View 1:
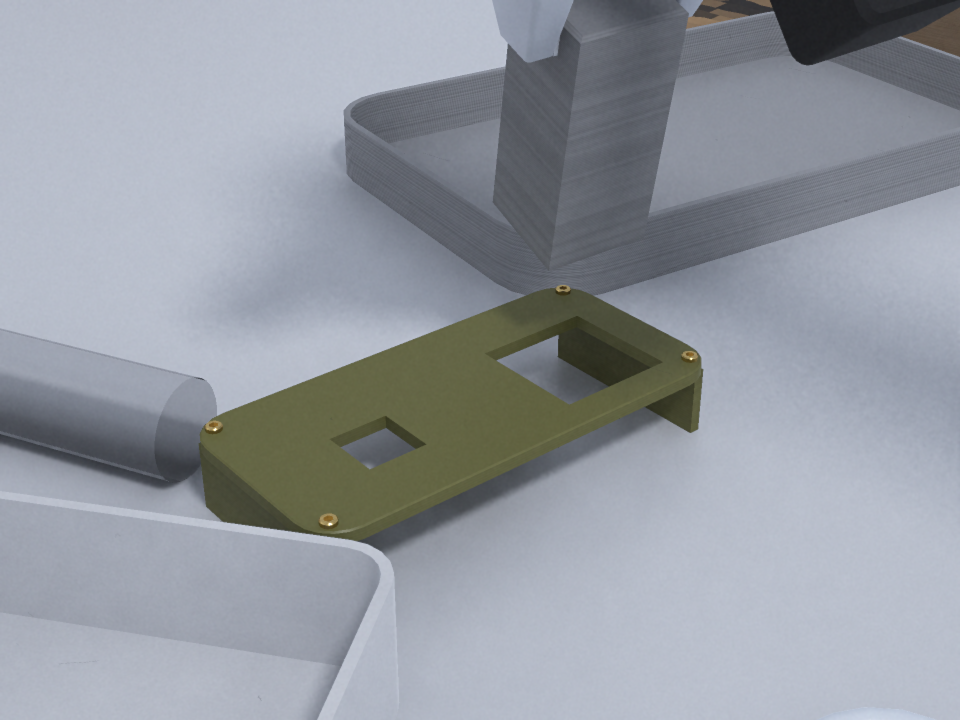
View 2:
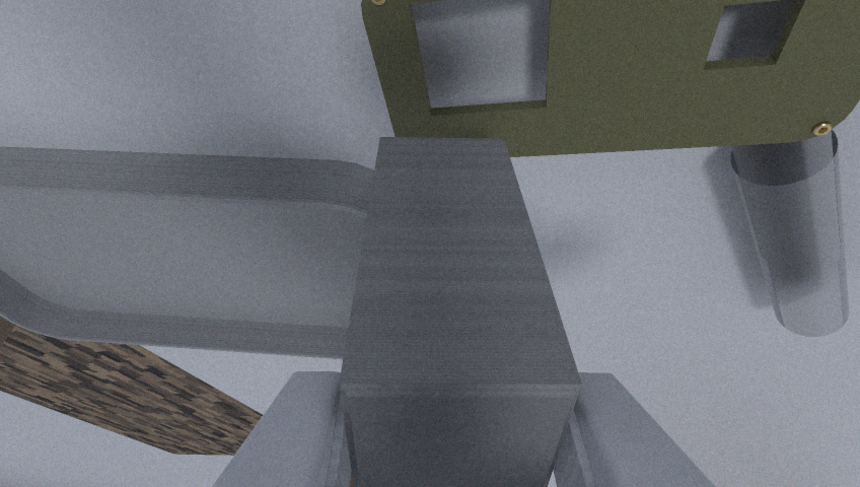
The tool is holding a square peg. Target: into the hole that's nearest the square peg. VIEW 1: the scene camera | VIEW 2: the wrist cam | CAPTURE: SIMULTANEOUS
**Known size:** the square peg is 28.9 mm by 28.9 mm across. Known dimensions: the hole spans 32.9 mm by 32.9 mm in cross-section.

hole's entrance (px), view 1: [573, 357]
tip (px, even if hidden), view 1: [567, 223]
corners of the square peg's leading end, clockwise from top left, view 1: [498, 206], [583, 179], [637, 239], [549, 270]
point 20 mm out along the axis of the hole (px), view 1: [575, 289]
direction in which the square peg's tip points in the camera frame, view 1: [-0.06, 0.67, 0.74]
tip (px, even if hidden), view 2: [439, 189]
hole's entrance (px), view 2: [483, 60]
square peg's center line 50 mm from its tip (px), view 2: [448, 339]
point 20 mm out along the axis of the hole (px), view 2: [481, 110]
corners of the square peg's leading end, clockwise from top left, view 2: [385, 139], [498, 141], [487, 232], [388, 231]
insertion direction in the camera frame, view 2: [0.09, -0.80, 0.59]
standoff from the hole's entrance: 29 mm
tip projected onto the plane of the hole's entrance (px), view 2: [447, 113]
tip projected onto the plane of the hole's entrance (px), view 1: [564, 322]
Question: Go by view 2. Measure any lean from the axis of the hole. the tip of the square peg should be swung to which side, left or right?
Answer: right
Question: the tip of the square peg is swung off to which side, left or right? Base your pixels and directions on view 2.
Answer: left
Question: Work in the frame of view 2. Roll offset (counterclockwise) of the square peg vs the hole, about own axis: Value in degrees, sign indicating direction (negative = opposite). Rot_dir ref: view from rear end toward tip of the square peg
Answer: -10
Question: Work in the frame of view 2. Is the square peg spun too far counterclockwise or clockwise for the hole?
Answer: Clockwise
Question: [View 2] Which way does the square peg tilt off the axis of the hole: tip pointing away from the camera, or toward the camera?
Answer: away
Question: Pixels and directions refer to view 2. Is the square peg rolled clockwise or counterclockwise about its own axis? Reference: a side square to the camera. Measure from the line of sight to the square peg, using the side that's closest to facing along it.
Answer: clockwise
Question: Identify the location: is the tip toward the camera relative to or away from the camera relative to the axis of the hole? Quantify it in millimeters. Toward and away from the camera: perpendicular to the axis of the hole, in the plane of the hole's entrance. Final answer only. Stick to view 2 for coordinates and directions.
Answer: away, 18 mm
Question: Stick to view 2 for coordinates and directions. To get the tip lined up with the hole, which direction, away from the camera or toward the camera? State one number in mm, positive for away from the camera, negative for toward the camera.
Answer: -18
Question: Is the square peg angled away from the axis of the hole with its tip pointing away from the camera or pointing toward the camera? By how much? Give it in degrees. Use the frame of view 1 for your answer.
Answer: away, 17°
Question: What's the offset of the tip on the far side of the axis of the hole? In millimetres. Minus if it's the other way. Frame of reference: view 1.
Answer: 19
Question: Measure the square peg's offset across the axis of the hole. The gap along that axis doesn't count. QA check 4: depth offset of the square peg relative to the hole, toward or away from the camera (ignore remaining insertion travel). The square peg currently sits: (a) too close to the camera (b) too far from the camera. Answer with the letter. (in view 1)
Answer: b
